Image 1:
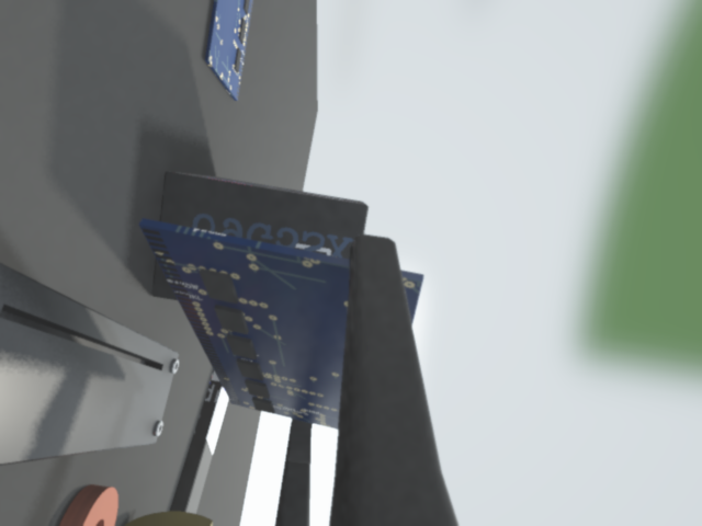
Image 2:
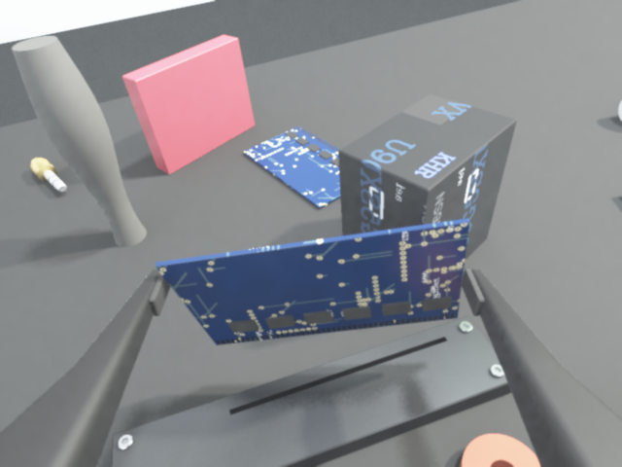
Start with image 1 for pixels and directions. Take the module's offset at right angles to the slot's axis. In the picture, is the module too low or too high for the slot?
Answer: It's too high in the picture.

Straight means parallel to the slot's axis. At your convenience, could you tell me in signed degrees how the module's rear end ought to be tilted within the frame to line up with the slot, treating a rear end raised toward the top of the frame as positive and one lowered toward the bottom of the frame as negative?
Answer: +4°

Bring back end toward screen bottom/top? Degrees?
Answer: Toward screen top, 4°

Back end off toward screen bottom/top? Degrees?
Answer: Toward screen bottom, 4°

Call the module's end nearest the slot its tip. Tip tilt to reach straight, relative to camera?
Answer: 8° toward the camera.

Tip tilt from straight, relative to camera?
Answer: 8° away from the camera.

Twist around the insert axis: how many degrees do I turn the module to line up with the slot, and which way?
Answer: 17°, counterclockwise
